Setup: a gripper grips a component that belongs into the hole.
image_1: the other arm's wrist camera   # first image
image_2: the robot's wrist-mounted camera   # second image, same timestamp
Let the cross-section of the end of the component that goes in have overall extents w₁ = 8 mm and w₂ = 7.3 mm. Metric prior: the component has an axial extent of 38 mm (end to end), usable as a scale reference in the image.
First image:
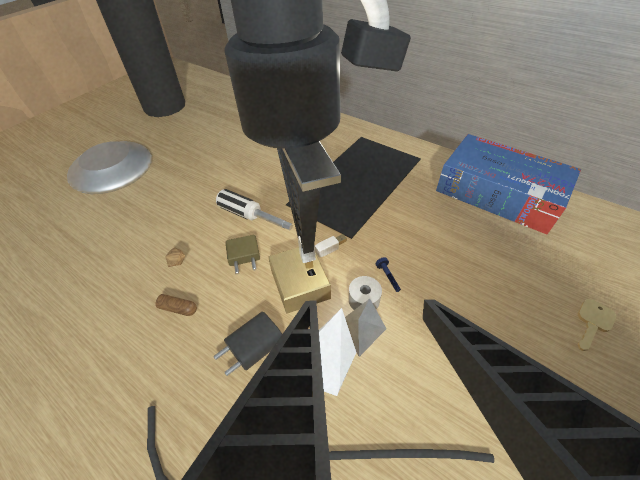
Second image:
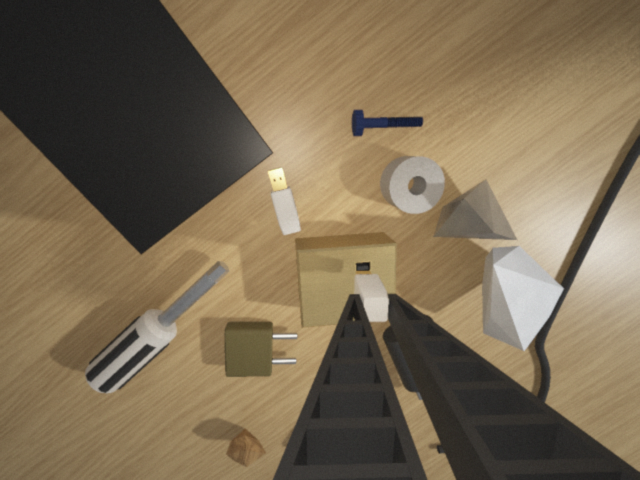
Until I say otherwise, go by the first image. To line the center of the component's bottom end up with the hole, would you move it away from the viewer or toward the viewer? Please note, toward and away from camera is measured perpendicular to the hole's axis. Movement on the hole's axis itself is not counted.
toward
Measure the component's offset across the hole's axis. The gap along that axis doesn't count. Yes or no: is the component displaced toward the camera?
No
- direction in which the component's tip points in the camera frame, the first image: [0.06, 0.69, 0.72]
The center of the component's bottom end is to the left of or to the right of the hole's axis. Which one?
left
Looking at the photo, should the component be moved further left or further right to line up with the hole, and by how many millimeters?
Further right, 1.8 mm
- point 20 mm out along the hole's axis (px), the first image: [310, 260]
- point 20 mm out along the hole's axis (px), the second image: [371, 282]
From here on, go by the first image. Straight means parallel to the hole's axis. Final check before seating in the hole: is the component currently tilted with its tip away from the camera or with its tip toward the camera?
It is tilted with its tip 4° toward the camera.
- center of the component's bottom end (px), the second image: [362, 276]
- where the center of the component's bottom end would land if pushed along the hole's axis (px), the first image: [309, 271]
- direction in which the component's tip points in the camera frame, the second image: [-0.03, -0.27, 0.96]
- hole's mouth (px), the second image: [363, 268]
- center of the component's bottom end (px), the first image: [308, 265]
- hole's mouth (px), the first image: [311, 272]
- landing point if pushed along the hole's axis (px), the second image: [358, 270]
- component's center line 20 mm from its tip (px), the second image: [368, 292]
